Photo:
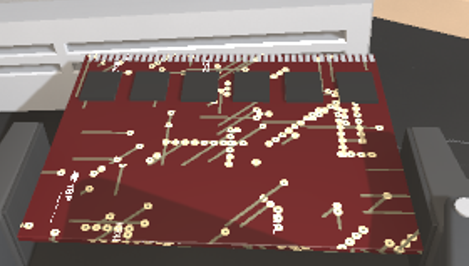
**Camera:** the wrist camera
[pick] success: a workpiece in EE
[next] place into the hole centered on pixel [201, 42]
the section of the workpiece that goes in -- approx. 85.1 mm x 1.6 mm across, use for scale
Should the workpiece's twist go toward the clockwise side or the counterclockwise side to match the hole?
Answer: counterclockwise
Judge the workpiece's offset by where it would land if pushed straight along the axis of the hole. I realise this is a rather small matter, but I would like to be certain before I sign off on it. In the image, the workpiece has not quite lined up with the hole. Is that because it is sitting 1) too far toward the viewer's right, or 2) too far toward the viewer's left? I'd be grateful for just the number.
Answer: 1
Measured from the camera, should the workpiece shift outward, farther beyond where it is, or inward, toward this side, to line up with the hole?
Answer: Outward
